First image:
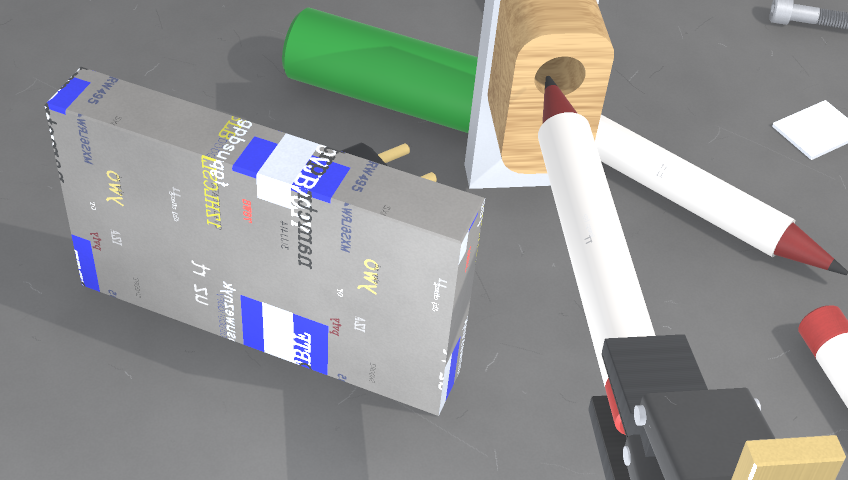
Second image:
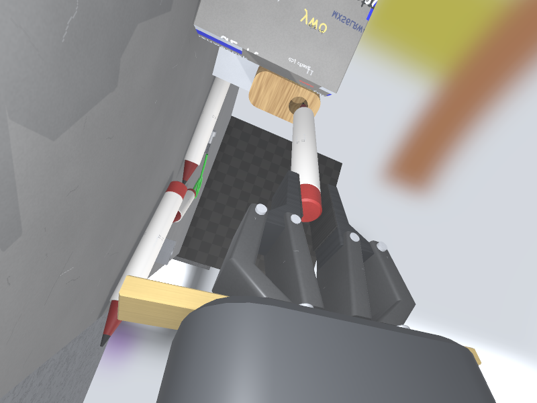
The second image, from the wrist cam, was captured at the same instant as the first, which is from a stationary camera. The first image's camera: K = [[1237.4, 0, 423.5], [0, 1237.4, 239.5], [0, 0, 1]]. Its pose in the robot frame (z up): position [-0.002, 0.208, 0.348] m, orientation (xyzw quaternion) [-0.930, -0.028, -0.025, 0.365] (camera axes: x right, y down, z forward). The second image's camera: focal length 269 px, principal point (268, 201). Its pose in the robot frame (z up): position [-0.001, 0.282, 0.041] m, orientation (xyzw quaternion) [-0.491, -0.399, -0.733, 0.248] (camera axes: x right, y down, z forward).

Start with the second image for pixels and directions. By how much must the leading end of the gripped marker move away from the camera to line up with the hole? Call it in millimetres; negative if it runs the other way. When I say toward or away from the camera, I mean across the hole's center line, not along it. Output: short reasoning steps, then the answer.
The second image: leading end at (303, 103), hole at (298, 106)
The first image: leading end at (548, 77), hole at (560, 76)
Let g be the gap along the axis, d the offset away from the second image's camera, and s the offset to the right in the second image
s ≈ 4.4 mm
In the second image it looks -2.0 mm out along the axis: 0.38 g + 0.92 d - 0.02 s = -2.0
In the first image it looks -0.9 mm out along the axis: 0.67 g - 0.08 d - 0.74 s = -0.9
Solving: g = 3.1 mm, d = -3.4 mm
Final answer: 3.4
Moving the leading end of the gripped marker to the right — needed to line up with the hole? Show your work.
Leading end at (303, 103), hole at (298, 106)
Gap along the axis ≈ 3.1 mm
Pushed straight in, it lands at (303, 102)
Its miss has a component of 5.0 px to the right
Scale that way ≈ 1.12 px/mm
Offset = 5.0 / 1.12 = 4.5 mm
Final answer: no
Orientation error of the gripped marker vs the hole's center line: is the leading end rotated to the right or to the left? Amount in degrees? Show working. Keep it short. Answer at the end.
Leading end at (303, 103)
50 mm back along its center line: (303, 130)
If it were straight, that would be at (303, 130)
The difference has a component of 0.2 px to the right
At about 1.35 px/mm, that's 0.2 / 1.35 = 0.1 mm
Its tail end leans asin(0.1 / 50) = 0° that way
Final answer: 0 degrees
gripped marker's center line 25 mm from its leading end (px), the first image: (562, 128)
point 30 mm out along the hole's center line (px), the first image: (578, 137)
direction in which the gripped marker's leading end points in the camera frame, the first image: [-0.12, -0.73, 0.67]
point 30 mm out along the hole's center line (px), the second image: (298, 121)
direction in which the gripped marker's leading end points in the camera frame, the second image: [0.09, -0.67, 0.74]
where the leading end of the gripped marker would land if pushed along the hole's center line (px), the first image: (546, 71)
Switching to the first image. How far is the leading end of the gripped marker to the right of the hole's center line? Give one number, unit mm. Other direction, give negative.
-3.9
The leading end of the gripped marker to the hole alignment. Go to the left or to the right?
right
